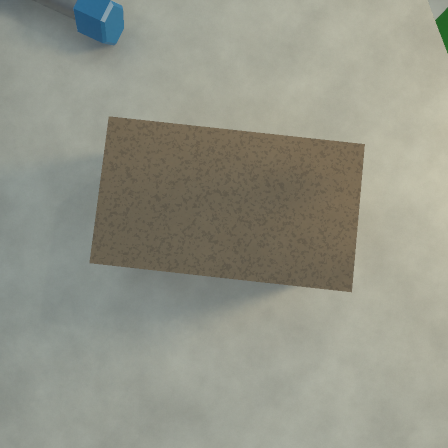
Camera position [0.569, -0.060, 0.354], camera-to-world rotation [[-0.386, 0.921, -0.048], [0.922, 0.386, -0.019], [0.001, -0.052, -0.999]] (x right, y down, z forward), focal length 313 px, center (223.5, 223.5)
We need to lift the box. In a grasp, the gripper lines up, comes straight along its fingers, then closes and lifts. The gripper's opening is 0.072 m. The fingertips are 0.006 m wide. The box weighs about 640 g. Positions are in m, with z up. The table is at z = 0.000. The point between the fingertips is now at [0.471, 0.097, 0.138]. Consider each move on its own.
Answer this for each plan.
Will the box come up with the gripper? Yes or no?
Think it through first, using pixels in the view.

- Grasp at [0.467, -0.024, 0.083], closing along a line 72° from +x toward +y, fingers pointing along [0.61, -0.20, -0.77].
Open fingertips: [275, 122] and [338, 175]
Their height above the table: 0.083 m
Way in: a finger hits the box at [356, 162].
Answer: No

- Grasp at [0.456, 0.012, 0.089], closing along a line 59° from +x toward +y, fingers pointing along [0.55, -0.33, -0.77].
Open fingertips: [325, 117] and [376, 184]
Their height above the table: 0.089 m
Way in: clear.
The fingers overlap it by 0.010 m from their tips.
They meet a corner or a slope.
That's too steep for friction to hold.
Answer: No
